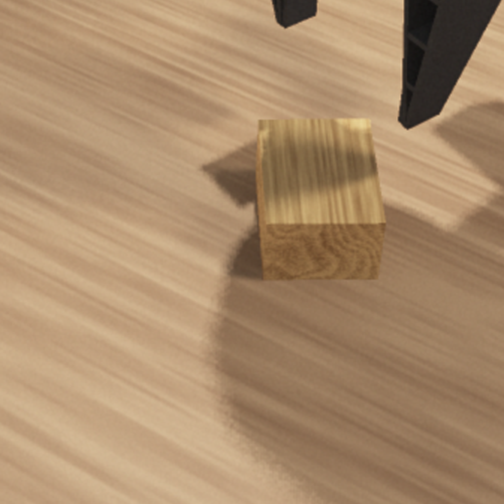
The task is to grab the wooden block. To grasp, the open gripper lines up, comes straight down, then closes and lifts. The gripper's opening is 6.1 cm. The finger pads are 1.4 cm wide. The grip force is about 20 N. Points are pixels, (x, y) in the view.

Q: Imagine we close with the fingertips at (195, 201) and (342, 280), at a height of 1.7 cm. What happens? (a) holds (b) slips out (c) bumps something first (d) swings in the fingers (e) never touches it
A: b
